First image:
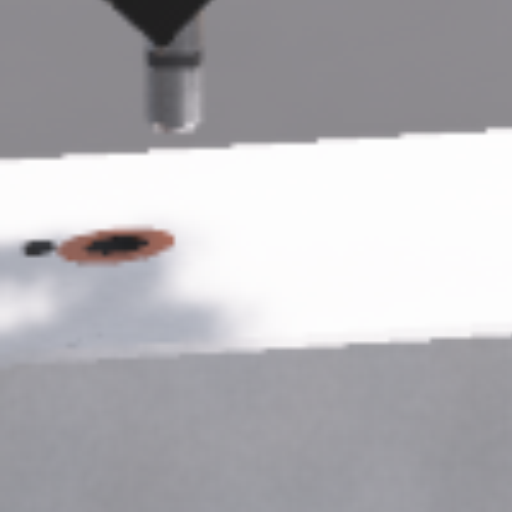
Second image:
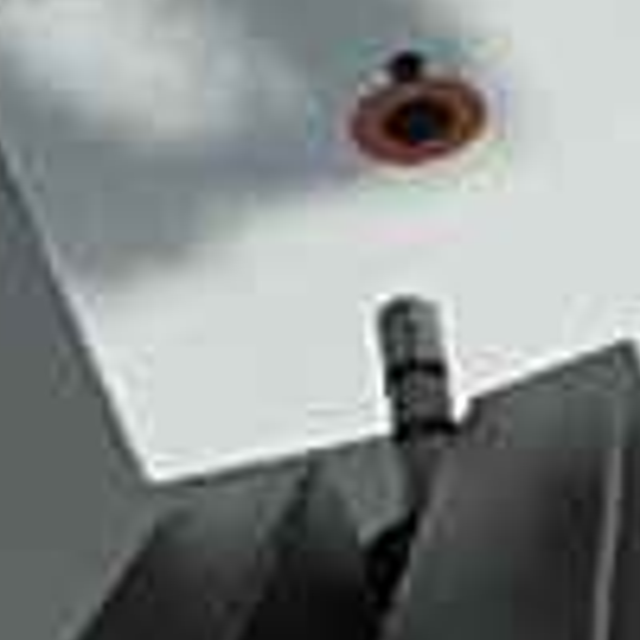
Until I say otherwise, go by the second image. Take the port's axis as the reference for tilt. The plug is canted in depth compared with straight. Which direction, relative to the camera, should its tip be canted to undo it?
Away from the camera

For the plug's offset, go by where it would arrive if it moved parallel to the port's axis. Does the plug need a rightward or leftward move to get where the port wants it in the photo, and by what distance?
Rightward, 2.7 mm

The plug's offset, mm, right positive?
-2.7 mm

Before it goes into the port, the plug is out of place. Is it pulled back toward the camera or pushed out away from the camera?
Pushed out

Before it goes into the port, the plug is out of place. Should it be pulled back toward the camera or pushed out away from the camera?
Pulled back

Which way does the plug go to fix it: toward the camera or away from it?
Toward the camera, 4.8 mm.
